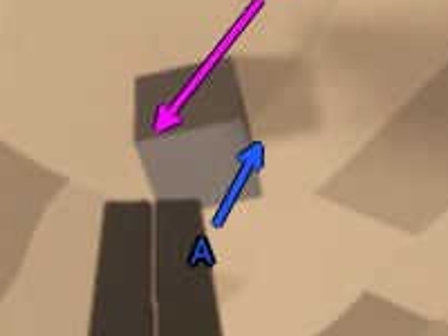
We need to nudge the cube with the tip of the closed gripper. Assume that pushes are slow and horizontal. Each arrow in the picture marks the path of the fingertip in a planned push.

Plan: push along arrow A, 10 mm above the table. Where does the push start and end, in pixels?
From [217, 223] to [258, 146]

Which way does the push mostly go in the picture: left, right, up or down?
up

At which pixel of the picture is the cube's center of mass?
[196, 135]

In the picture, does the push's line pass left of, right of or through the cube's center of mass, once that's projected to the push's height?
Right of it

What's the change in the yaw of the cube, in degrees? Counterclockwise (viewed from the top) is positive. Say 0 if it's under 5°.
33
